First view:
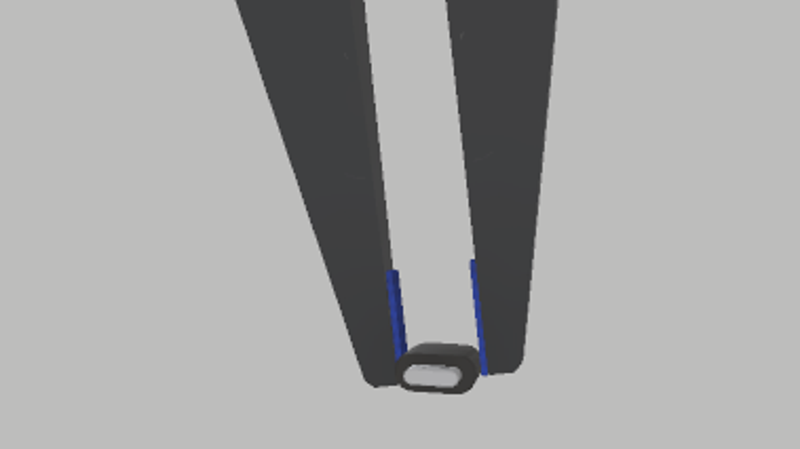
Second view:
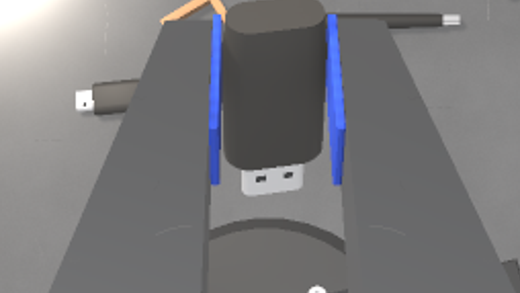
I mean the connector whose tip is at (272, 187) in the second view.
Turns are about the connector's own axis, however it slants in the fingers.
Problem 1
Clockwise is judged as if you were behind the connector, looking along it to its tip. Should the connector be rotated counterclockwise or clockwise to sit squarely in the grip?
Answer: clockwise
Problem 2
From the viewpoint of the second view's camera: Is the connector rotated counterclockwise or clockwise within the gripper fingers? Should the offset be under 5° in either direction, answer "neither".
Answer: counterclockwise
